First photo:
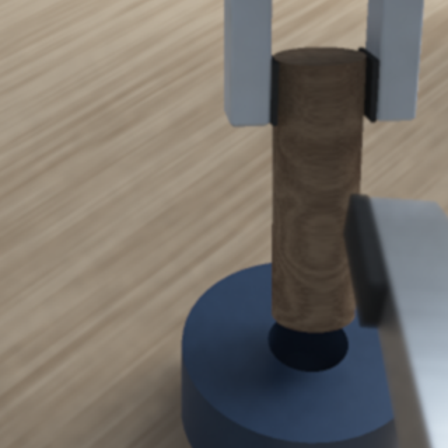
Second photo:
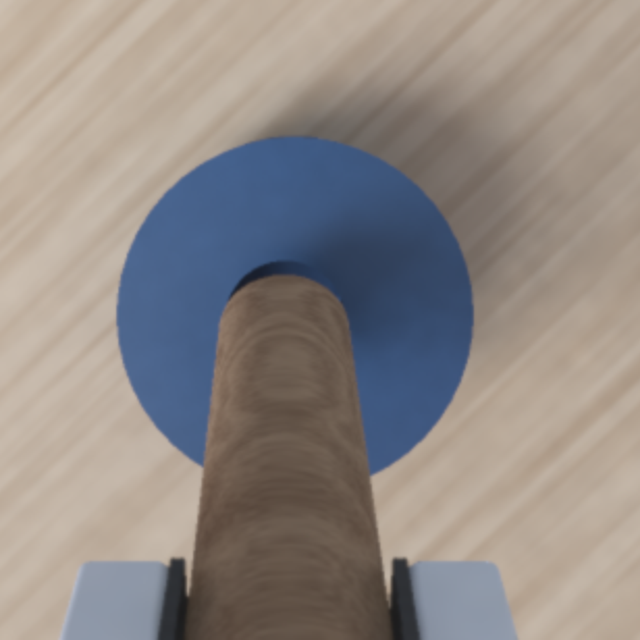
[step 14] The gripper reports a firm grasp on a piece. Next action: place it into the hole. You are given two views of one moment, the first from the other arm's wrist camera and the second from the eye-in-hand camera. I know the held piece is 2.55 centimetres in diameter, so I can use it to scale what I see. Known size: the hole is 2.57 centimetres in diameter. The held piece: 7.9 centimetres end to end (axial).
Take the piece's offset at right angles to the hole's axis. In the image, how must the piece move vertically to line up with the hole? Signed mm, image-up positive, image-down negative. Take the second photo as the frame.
-1 mm
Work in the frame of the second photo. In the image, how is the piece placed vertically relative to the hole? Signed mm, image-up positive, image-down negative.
+1 mm
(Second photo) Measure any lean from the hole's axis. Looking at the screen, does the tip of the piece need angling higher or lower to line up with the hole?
Lower
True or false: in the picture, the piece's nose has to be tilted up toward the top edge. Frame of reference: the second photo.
False
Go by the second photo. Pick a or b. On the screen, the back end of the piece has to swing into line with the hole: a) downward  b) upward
b
